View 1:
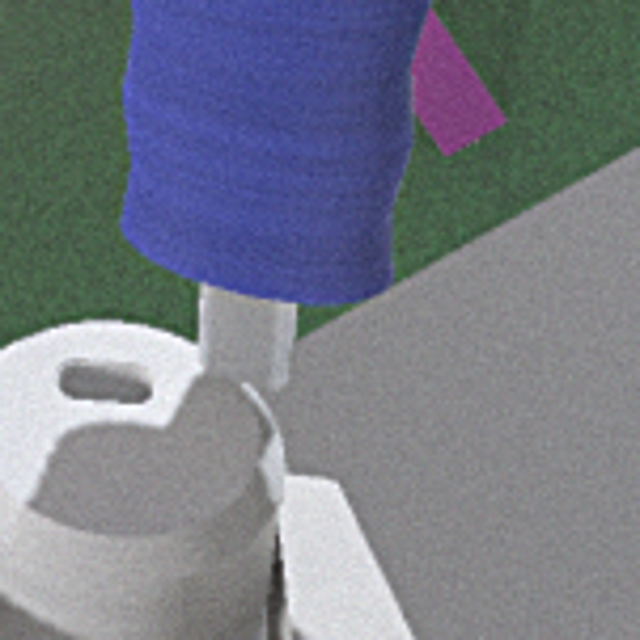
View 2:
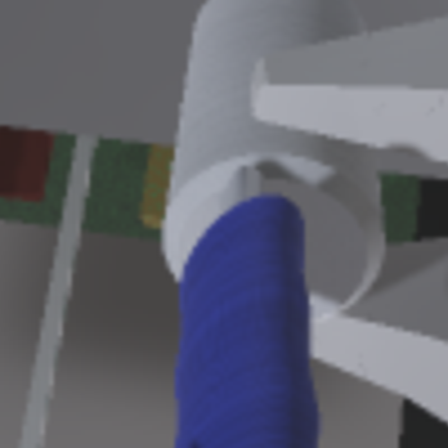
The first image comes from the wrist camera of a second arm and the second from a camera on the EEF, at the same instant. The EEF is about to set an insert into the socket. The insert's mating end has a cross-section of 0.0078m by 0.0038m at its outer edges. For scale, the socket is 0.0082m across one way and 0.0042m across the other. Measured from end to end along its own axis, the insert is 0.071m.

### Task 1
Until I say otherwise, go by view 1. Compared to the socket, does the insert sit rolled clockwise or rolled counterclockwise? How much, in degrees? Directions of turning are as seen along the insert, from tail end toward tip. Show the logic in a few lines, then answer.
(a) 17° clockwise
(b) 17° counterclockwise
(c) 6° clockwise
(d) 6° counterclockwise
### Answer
Across its tip, its midline runs from (198, 354) to (288, 379)
Matched to the socket, that would run from (197, 364) to (289, 369)
So it's rolled about 17° clockwise
Answer: a

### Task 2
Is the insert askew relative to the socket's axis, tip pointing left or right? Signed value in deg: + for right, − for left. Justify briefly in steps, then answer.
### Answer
Tip at (243, 366)
30 mm back along its center line: (265, 69)
If it were straight, that would be at (279, 59)
The difference has a component of 13.8 px left
At about 13.67 px/mm, that's 13.8 / 13.67 = 1.0 mm
Its tail end leans asin(1.0 / 30) = 2° that way, so its tip points right
Answer: 2

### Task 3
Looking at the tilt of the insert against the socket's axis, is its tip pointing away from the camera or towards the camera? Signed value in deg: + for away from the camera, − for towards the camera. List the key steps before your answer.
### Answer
Tip at (243, 366)
30 mm back along its center line: (265, 69)
If it were straight, that would be at (279, 59)
The difference has a component of 10.8 px towards the camera
At about 6.12 px/mm, that's 10.8 / 6.12 = 1.8 mm
Its tail end leans asin(1.8 / 30) = 3° that way, so its tip points away from the camera
Answer: 3
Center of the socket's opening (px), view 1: (105, 380)
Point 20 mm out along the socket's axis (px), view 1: (116, 187)
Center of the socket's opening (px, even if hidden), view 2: (237, 256)
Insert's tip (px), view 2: (240, 189)
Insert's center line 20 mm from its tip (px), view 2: (241, 309)
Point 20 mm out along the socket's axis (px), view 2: (229, 371)
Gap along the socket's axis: 1.7 mm
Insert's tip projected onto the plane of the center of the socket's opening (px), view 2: (240, 181)
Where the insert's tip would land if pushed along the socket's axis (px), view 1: (241, 382)
